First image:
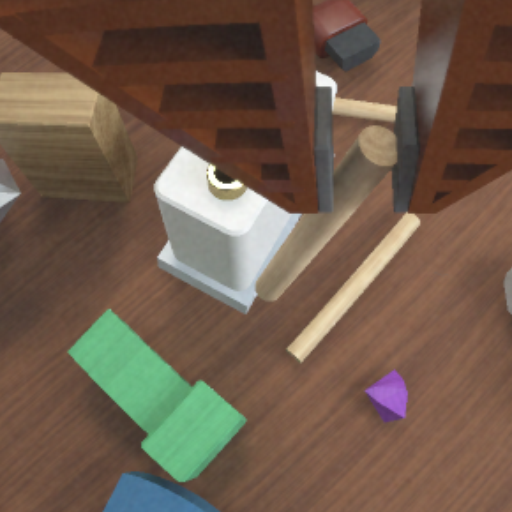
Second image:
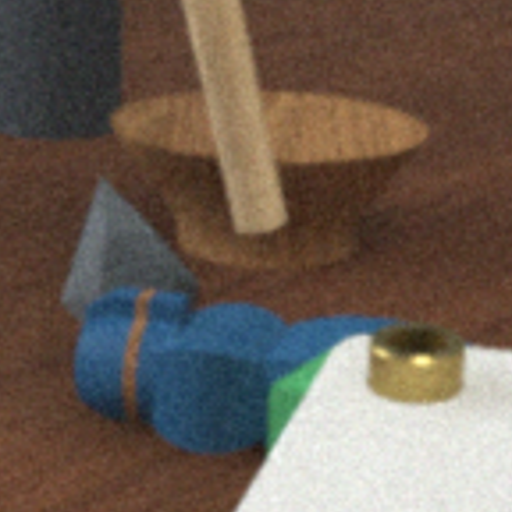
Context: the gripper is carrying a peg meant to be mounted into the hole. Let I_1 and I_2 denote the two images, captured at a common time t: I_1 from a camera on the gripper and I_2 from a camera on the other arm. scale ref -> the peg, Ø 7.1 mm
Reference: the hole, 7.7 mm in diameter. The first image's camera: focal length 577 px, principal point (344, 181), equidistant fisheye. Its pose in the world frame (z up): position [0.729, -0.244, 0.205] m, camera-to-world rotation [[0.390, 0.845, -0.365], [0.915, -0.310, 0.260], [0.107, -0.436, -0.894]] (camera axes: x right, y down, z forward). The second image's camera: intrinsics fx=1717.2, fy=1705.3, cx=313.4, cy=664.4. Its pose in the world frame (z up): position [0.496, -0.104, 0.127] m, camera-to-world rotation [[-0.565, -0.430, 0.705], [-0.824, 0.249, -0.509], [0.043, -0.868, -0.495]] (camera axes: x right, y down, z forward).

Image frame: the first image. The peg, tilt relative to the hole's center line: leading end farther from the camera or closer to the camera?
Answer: Farther

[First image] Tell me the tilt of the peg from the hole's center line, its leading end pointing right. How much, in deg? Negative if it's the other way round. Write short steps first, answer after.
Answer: Leading end at (268, 288)
50 mm back along its center line: (335, 202)
If it were straight, that would be at (275, 191)
The difference has a component of 59.6 px right
At about 5.64 px/mm, that's 59.6 / 5.64 = 10.6 mm
Its tail end leans asin(10.6 / 50) = 12° that way, so its leading end points left
Answer: -12

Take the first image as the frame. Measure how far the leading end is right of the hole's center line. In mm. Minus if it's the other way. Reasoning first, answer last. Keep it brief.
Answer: Leading end at (268, 288), hole at (227, 172)
Gap along the axis ≈ 2.9 mm
Pushed straight in, it lands at (268, 291)
Its miss has a component of 39.0 px right
Scale that way ≈ 3.69 px/mm
Offset = 39.0 / 3.69 = 10.6 mm
Answer: 10.6

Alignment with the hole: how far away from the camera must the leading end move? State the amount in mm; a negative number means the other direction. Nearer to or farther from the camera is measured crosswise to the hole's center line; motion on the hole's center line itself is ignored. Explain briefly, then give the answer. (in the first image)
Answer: The first image: leading end at (268, 288), hole at (227, 172)
The second image: leading end at (261, 223), hole at (417, 340)
Let g be the gap along the axis, d the offset away from the first image's camera, and s the offset to the right in the first image
s ≈ 10.6 mm
In the first image it looks -29.8 mm out along the axis: 0.52 g + 0.85 d - 0.05 s = -29.8
In the second image it looks 14.8 mm out along the axis: 0.92 g - 0.38 d - 0.14 s = 14.8
Solving: g = 2.8 mm, d = -36.1 mm
Answer: 36.1
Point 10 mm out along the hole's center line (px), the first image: (226, 152)
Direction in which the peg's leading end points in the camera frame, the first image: [-0.35, 0.46, 0.81]
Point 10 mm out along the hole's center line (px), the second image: (422, 262)
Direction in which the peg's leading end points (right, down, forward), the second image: [0.19, 0.80, 0.58]
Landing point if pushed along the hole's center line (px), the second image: (261, 243)
